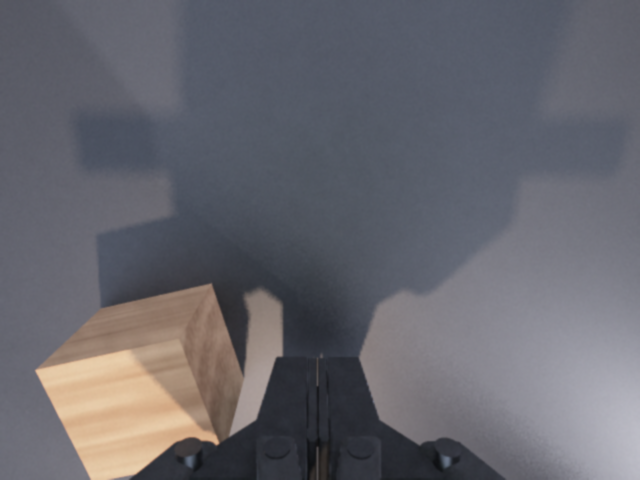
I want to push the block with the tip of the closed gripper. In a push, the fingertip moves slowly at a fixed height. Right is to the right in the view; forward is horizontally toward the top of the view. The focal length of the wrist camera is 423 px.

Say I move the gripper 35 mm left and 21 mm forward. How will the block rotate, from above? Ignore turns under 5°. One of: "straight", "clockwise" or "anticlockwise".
anticlockwise

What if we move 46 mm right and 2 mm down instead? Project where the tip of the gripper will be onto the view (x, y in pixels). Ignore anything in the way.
[498, 377]
